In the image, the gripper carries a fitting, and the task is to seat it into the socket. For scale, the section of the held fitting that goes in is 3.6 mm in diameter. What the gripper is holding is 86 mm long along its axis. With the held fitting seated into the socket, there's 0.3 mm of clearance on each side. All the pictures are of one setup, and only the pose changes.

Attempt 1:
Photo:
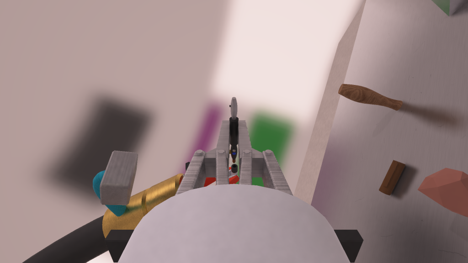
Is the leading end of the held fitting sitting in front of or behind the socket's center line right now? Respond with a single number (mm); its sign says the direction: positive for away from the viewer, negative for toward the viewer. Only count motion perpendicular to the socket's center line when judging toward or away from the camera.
3
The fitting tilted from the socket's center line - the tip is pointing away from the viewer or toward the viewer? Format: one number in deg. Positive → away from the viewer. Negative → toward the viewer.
0
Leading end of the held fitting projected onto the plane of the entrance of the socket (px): [233, 164]
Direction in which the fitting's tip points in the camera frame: [0.00, 0.75, 0.66]

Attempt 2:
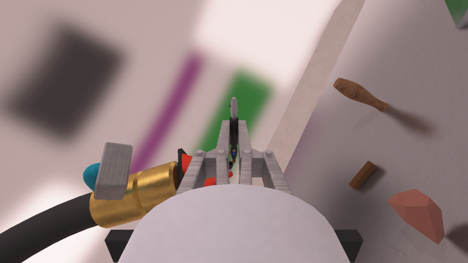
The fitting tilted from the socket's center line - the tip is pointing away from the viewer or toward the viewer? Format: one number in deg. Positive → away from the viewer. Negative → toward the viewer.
-9
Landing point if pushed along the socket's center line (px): [233, 163]
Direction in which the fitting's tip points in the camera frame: [0.00, 0.75, 0.66]

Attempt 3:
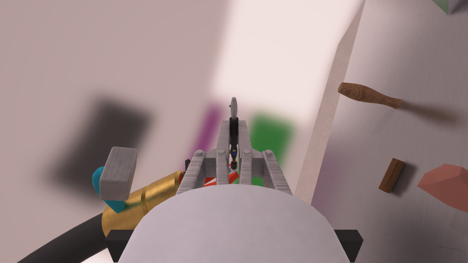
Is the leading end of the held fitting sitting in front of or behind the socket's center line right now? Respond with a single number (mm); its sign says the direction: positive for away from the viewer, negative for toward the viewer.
0
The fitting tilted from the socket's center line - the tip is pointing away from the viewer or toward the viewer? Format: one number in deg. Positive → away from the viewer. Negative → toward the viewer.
0
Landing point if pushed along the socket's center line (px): [233, 162]
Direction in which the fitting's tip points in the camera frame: [0.00, 0.75, 0.66]

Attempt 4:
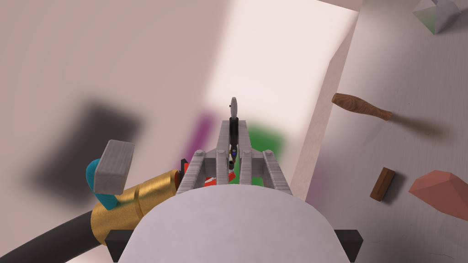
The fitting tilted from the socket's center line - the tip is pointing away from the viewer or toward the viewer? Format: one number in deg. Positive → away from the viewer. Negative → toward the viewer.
3
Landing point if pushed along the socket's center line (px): [233, 162]
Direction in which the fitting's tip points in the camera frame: [0.00, 0.75, 0.66]

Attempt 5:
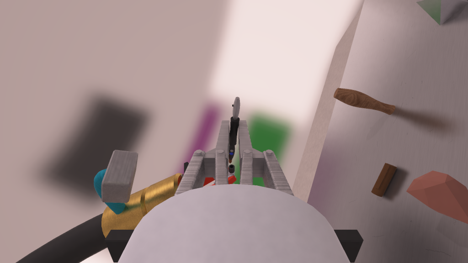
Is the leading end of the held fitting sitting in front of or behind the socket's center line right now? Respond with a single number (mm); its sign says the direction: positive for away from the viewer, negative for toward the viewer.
-2
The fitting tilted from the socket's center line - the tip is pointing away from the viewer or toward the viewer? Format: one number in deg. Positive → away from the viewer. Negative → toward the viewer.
-1
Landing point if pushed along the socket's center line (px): [230, 168]
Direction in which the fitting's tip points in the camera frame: [-0.09, 0.75, 0.65]

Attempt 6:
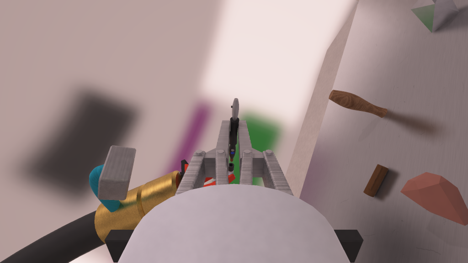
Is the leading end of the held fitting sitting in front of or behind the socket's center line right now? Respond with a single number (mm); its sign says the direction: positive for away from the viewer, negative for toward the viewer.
0
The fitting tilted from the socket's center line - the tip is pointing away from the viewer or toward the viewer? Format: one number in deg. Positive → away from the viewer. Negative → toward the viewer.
2
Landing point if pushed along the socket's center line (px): [231, 164]
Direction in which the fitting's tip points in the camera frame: [-0.05, 0.72, 0.69]

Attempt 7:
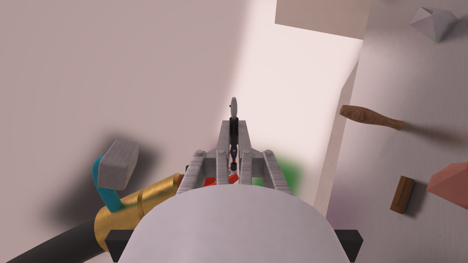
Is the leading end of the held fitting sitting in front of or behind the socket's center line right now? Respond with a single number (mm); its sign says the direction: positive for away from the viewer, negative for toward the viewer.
1
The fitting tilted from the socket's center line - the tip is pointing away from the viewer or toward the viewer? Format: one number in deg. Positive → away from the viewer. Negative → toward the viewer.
11
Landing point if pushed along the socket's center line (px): [233, 162]
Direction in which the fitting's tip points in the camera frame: [0.00, 0.75, 0.66]

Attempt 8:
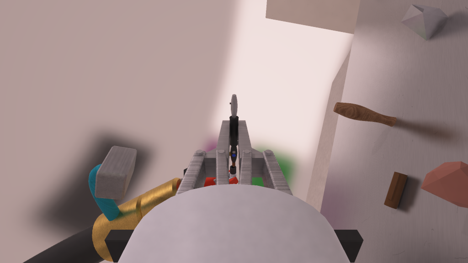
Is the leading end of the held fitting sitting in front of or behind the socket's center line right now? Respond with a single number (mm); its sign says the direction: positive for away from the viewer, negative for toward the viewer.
-2
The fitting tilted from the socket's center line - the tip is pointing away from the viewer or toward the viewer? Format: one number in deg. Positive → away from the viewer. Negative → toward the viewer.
3
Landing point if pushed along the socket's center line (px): [233, 168]
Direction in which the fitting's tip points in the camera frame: [-0.01, 0.82, 0.57]
